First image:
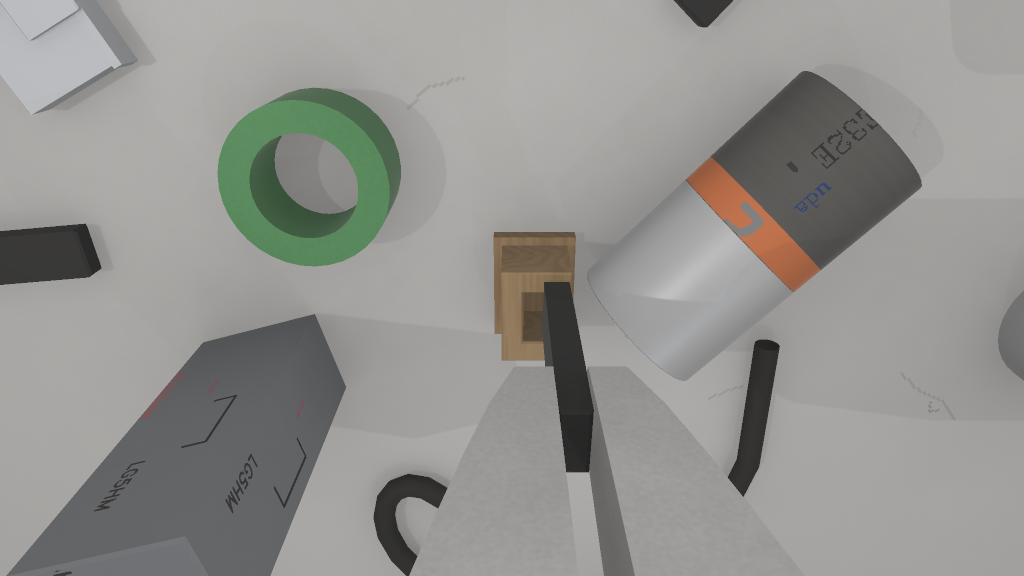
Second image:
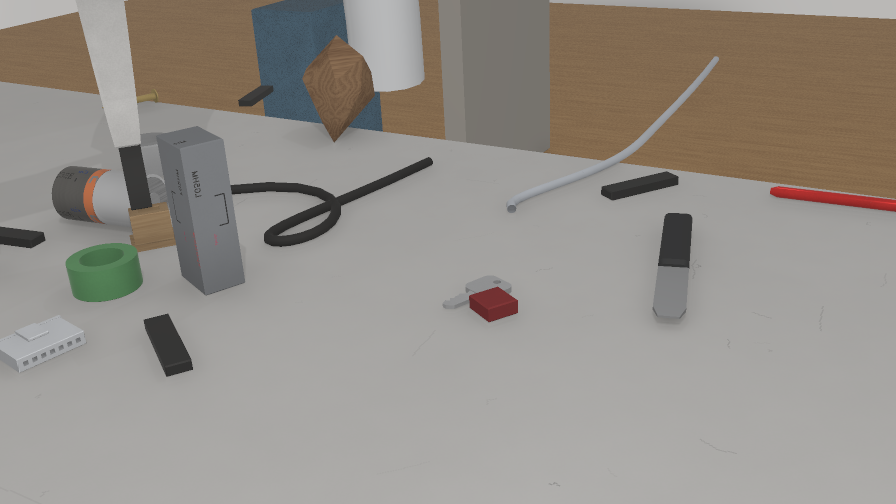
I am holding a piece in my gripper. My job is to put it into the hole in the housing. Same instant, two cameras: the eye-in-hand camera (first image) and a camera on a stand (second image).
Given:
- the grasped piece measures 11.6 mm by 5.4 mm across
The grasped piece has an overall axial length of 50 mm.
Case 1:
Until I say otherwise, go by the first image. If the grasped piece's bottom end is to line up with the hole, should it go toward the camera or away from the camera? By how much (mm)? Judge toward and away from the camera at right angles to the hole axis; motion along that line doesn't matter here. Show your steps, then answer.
The first image: tip at x=555, y=305, hole at x=536, y=318
The second image: tip at x=141, y=207, hole at x=148, y=209
Let g be the gap along the axis, d the offset away from the first image's camera, and s the offset to the right in the first image
s ≈ 4.5 mm
In the first image it looks -2.5 mm out along the axis: 0.44 g + 0.9 d - 0.03 s = -2.5
In the second image it looks 1.5 mm out along the axis: 0.94 g + 0.05 d + 0.34 s = 1.5
Solving: g = 0.1 mm, d = -2.7 mm
=> away, 2.7 mm
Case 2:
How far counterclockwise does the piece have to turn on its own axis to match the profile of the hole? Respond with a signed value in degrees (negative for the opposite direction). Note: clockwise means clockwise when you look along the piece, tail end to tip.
1
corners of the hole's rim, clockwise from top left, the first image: x=523, y=293, x=549, y=293, x=548, y=342, x=523, y=342
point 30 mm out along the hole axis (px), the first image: x=541, y=391
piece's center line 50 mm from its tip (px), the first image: x=574, y=443
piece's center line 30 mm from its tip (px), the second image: x=131, y=157
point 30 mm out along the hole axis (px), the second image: x=138, y=158
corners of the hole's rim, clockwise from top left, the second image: x=137, y=209, x=158, y=205, x=159, y=208, x=137, y=212
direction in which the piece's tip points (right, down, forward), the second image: [0.06, 0.91, 0.41]
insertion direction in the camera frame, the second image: [0.05, 0.91, 0.41]
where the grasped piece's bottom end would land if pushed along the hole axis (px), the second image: x=141, y=207
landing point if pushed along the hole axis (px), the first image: x=555, y=305
